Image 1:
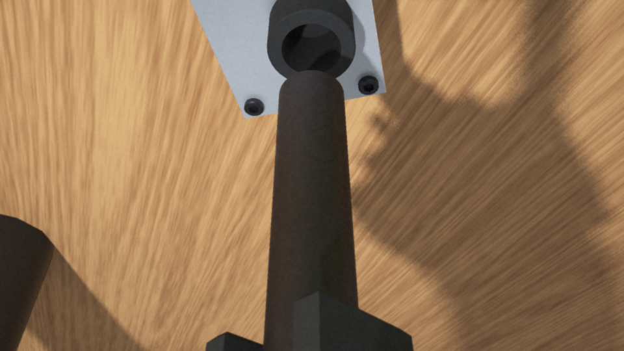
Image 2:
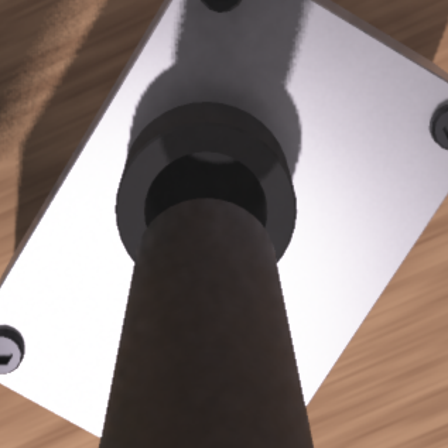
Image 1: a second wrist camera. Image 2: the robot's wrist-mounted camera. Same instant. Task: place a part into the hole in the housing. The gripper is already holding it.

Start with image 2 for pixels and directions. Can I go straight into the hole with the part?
Yes. It's lined up and straight, so push it straight in.
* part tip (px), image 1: (311, 96)
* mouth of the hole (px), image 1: (311, 50)
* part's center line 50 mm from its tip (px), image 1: (311, 267)
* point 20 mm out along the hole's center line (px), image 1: (311, 96)
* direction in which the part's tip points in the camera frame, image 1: [0.00, -0.76, 0.65]
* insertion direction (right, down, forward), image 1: [0.00, -0.76, 0.65]
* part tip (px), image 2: (205, 266)
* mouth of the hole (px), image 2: (205, 211)
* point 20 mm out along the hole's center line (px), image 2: (205, 265)
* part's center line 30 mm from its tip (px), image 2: (206, 393)
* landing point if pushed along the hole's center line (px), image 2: (205, 212)
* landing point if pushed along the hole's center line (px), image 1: (311, 50)
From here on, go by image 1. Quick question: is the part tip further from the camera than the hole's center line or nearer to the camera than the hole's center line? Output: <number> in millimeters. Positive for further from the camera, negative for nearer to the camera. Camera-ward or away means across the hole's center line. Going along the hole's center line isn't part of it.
0
